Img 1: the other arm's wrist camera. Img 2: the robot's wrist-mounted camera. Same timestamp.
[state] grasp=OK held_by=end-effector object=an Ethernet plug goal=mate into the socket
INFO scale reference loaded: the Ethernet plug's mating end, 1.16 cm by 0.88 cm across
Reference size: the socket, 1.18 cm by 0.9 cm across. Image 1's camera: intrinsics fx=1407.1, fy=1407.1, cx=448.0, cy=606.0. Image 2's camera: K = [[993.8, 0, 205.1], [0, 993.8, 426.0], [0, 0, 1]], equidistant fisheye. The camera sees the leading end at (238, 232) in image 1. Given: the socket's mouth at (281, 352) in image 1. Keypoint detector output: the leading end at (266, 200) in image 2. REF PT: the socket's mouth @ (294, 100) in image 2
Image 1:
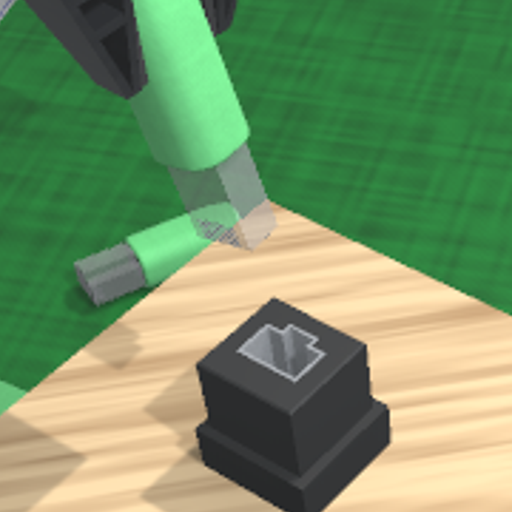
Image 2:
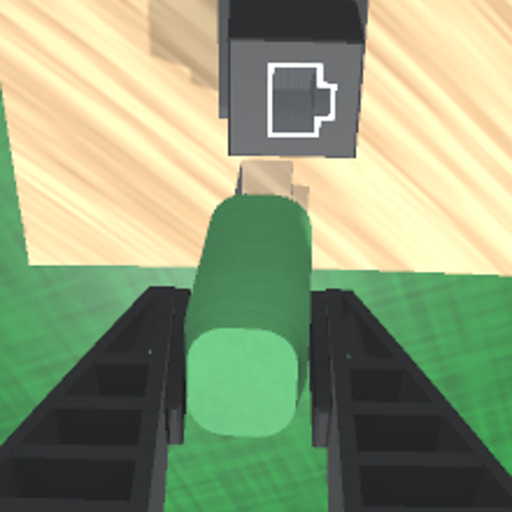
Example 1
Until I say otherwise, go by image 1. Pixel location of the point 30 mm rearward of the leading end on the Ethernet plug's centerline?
(163, 52)
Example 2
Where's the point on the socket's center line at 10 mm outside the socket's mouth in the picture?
(273, 308)
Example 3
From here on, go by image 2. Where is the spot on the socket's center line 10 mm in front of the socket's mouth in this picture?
(296, 132)
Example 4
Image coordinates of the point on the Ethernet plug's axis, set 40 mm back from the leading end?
(246, 351)
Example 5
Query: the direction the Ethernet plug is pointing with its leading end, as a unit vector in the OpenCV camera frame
[0.10, -0.56, 0.82]
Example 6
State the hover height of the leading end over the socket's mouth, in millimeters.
28.6 mm
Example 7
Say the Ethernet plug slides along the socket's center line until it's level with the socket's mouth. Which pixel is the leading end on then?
(265, 98)
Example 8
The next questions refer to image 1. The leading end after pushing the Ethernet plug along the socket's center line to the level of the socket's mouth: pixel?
(263, 366)
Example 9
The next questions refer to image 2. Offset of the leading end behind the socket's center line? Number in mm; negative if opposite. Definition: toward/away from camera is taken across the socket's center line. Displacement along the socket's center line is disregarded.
-0.5
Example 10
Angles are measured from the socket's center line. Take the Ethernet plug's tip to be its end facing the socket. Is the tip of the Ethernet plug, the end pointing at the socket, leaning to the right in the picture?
Yes
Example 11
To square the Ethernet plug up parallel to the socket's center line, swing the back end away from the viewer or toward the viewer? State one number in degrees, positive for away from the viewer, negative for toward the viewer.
+13
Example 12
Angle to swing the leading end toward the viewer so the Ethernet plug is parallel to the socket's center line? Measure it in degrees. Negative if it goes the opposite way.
+13
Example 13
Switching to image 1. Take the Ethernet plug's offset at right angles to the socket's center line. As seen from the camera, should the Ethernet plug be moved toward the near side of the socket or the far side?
far
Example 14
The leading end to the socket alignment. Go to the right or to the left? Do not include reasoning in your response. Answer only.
right
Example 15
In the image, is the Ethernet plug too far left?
Yes
